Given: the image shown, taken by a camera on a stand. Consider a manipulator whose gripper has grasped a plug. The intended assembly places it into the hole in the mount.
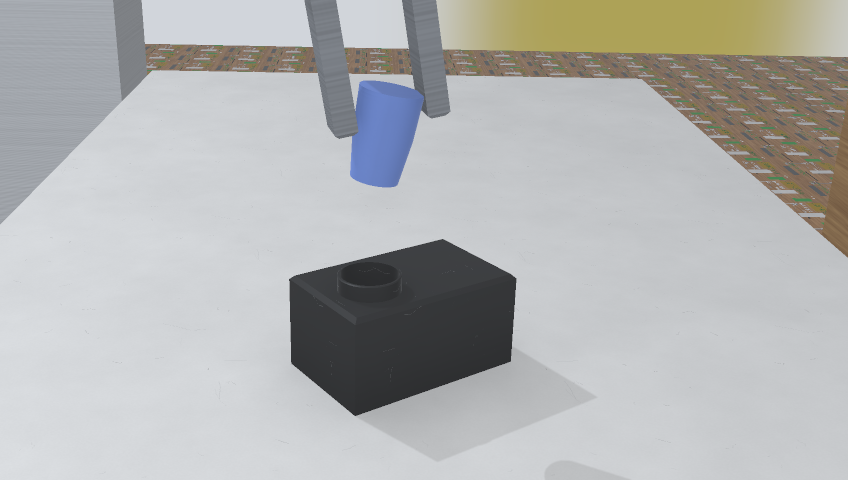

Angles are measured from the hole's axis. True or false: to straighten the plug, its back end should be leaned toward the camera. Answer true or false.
true
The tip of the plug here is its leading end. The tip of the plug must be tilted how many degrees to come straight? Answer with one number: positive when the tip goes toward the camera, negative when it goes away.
-2°
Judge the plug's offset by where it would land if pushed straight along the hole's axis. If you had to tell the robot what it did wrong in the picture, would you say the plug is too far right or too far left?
I'd say it's too far right.
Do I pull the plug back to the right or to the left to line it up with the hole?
left
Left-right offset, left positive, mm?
-1 mm
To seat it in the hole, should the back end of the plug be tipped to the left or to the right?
left
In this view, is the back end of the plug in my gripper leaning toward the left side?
No
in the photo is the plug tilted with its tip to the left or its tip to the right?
left
